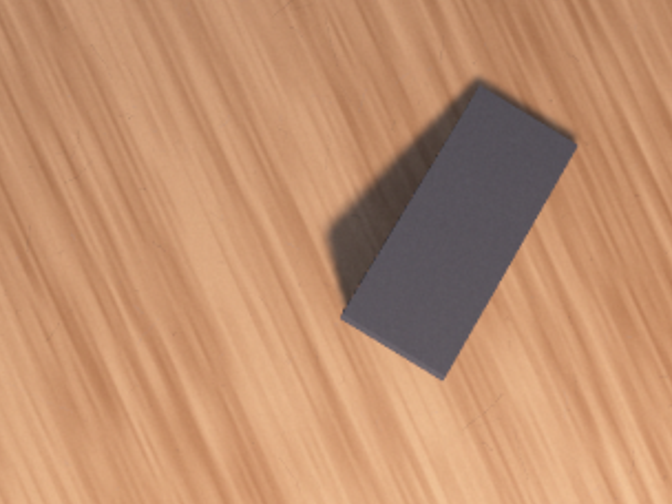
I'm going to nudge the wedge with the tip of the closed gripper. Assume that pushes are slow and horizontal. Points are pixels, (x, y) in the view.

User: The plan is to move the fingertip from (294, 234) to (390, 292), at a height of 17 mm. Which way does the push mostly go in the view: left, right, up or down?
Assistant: right

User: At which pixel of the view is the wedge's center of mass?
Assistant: (443, 258)

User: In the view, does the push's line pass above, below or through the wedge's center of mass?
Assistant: Below it

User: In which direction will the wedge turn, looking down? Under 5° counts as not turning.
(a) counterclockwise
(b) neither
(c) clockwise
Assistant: a
